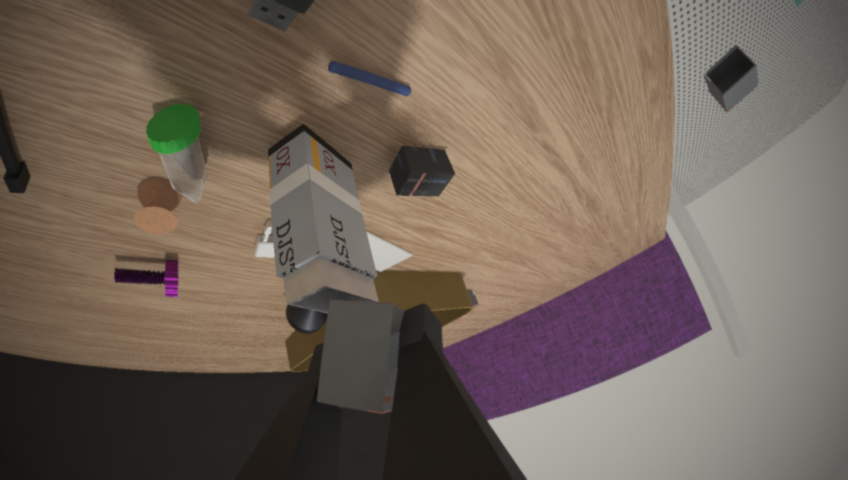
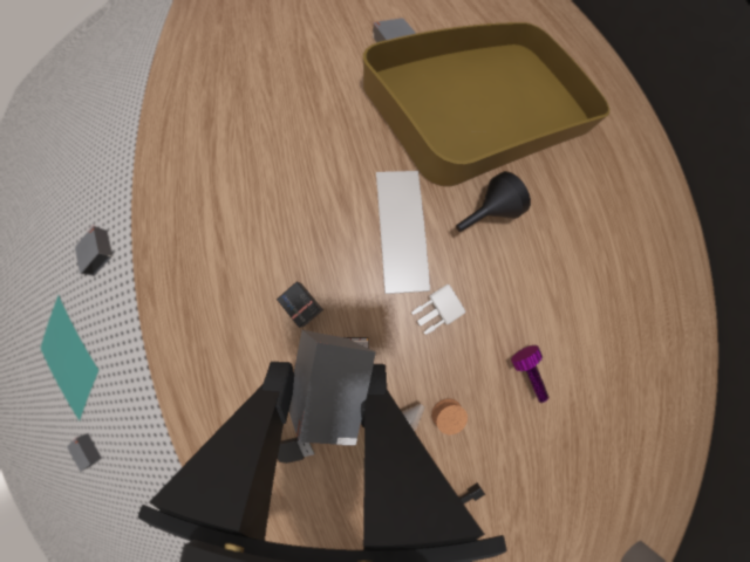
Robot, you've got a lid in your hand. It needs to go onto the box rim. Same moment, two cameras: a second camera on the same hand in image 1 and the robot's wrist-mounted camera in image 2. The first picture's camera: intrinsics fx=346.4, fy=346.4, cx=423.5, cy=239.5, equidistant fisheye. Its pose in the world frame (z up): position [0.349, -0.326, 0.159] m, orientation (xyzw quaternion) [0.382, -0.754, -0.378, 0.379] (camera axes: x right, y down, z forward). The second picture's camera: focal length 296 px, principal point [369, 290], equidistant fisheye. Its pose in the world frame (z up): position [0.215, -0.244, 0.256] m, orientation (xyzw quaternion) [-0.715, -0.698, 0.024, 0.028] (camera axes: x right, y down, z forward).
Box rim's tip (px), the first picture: [335, 303]
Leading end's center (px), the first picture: [380, 311]
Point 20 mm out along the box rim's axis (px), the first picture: [347, 356]
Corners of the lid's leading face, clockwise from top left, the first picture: [330, 298], [393, 303], [420, 321], [370, 318]
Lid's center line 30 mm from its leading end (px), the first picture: [371, 394]
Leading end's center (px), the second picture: [317, 373]
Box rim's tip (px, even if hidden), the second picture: [346, 387]
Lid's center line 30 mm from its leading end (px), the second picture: [334, 394]
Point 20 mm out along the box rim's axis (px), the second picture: [342, 399]
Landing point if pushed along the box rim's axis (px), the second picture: [319, 370]
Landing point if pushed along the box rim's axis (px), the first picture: [375, 294]

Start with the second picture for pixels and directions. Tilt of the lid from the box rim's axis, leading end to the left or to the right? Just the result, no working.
Left

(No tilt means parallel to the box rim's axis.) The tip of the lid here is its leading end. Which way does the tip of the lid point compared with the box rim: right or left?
Left

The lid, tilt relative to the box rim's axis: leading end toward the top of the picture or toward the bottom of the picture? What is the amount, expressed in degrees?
Up, 4°

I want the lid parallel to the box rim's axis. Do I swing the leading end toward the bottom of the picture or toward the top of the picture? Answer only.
Down

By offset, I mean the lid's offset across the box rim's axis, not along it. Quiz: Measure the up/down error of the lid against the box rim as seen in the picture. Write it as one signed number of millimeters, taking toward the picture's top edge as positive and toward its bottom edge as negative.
+8 mm

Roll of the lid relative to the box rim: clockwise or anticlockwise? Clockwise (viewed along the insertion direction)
Clockwise

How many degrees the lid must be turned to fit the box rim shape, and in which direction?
12° counterclockwise

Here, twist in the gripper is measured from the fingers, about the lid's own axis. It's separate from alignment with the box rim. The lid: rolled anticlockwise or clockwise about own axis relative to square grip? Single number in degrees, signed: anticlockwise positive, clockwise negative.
-13

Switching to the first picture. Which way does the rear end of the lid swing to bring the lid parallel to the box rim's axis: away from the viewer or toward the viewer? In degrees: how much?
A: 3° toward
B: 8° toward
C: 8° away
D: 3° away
B

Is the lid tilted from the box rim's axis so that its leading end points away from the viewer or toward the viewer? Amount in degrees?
Toward, 8°
